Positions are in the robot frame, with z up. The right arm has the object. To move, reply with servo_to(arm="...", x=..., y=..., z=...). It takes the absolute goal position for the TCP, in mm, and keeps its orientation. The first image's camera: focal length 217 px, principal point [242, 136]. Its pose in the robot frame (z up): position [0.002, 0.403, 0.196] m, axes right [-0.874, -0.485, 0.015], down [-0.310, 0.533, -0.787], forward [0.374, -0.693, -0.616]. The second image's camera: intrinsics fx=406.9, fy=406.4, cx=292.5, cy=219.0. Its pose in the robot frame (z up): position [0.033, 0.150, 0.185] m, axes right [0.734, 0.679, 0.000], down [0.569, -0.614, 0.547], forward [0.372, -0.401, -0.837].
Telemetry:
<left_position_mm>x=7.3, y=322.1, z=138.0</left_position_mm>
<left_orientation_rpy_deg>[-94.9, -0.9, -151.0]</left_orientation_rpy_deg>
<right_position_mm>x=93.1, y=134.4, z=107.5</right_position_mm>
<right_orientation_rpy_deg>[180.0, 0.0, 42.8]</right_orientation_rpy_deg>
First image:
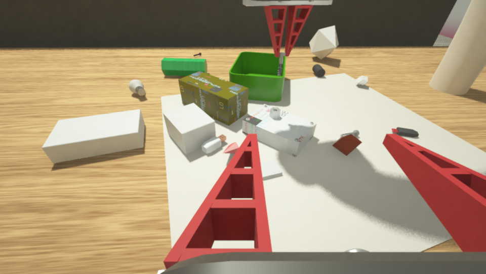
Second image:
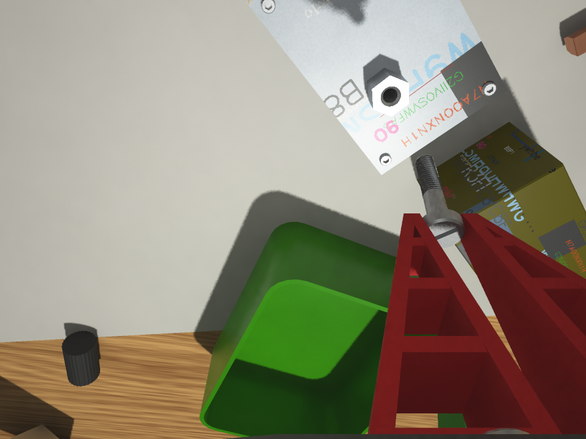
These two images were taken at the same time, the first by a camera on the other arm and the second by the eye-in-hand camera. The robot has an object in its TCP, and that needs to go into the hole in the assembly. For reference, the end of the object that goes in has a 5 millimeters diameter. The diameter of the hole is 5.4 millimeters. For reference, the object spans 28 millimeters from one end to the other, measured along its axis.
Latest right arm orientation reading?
[180.0, 0.0, 42.8]
